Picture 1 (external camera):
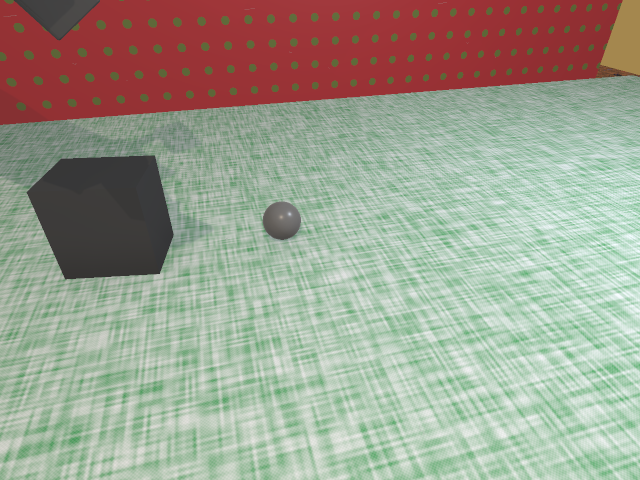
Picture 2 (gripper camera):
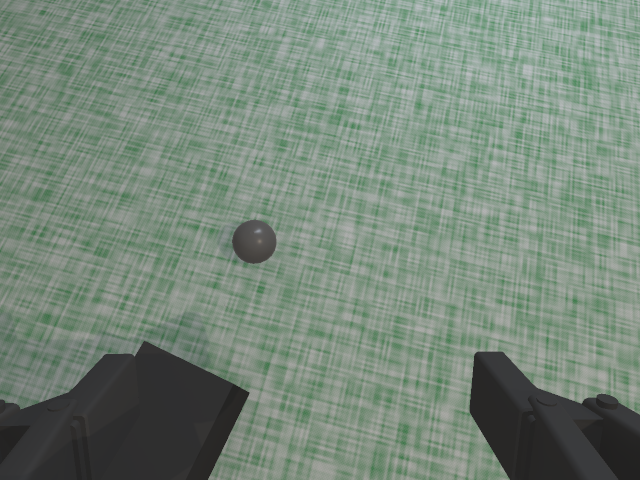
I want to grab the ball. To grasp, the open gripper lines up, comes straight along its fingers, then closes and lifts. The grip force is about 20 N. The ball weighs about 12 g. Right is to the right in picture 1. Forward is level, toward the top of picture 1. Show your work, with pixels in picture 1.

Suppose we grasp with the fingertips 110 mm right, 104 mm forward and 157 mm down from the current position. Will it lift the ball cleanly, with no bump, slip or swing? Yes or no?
Open fingertips: (285, 174) and (342, 223)
Their height above the table: 36 mm
Way in: clear.
Between the pads: nothing. They close 7 mm to the side of it.
Answer: No
